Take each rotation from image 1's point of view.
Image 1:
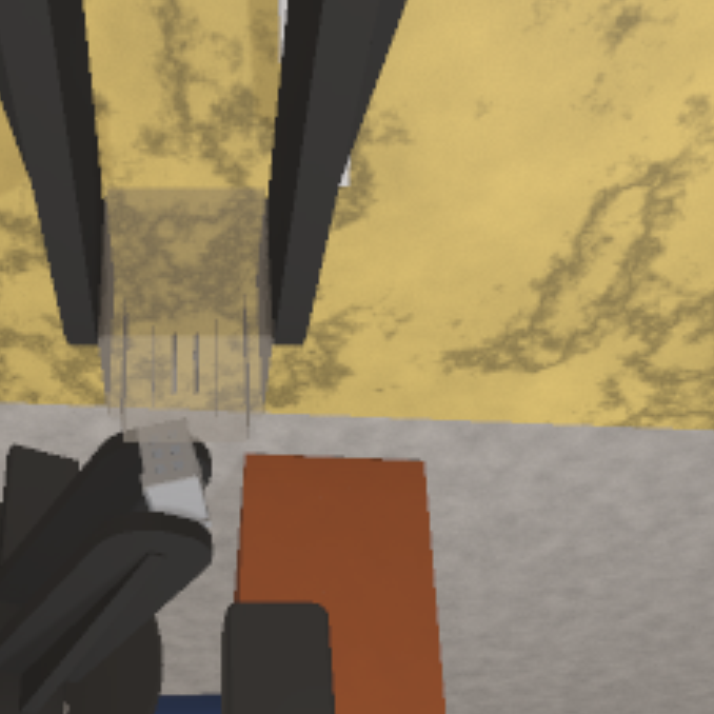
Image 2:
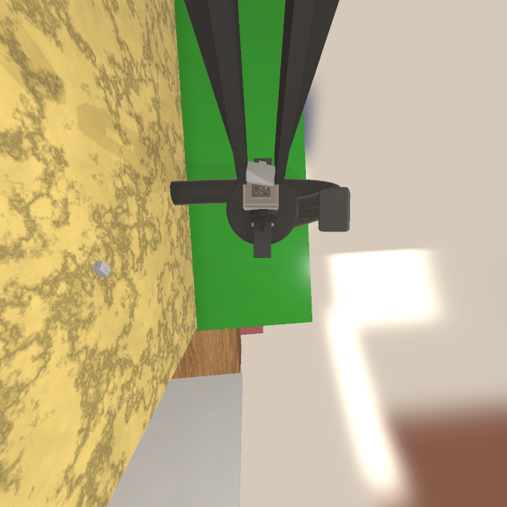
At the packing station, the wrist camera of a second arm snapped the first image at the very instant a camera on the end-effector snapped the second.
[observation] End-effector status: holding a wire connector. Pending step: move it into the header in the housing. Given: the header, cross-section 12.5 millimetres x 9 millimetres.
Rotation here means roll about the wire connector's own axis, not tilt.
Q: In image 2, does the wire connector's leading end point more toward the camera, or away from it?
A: away
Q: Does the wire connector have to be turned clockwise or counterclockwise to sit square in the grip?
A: clockwise
